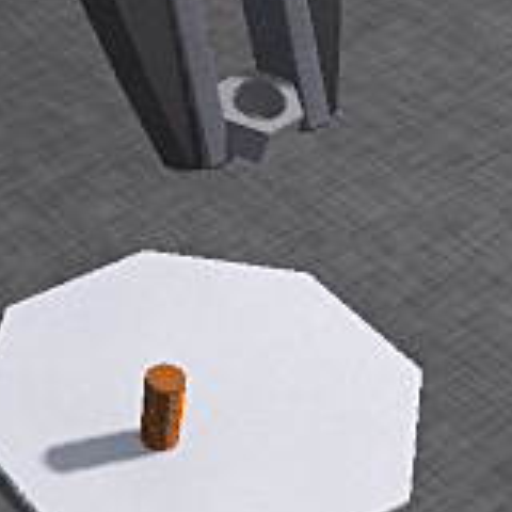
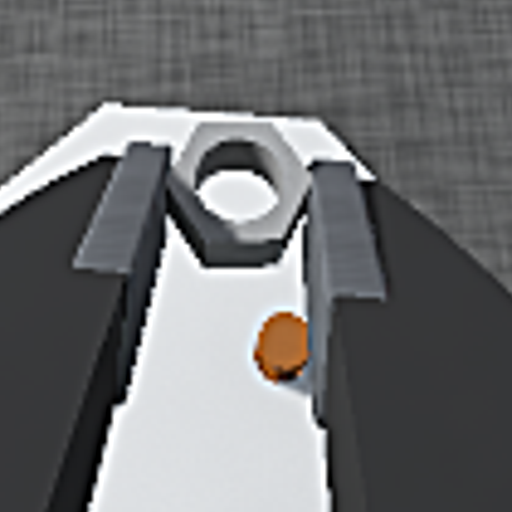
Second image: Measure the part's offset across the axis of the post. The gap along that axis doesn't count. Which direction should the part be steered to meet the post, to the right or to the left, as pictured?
It should be steered to the right.
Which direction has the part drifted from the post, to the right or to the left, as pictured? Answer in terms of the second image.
It has drifted to the left.
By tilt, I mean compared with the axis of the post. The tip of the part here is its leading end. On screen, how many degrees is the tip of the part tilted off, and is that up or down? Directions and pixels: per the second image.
11°, down
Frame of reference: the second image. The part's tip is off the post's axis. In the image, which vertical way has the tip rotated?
Down
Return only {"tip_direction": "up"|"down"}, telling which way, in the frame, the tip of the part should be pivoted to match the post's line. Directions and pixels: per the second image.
{"tip_direction": "up"}
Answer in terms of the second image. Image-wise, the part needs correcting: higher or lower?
Lower
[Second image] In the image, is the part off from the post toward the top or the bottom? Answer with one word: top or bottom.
top
